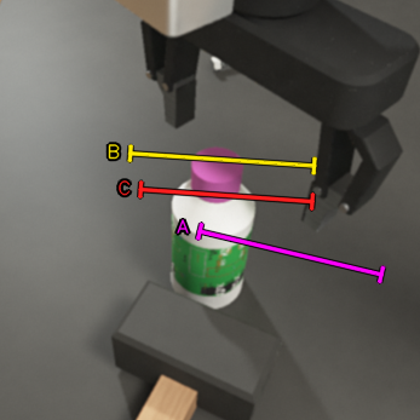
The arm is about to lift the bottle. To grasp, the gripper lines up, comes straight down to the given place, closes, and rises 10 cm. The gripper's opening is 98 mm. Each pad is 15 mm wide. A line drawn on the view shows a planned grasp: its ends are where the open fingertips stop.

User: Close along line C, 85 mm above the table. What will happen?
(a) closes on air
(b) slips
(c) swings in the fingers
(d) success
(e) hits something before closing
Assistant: d
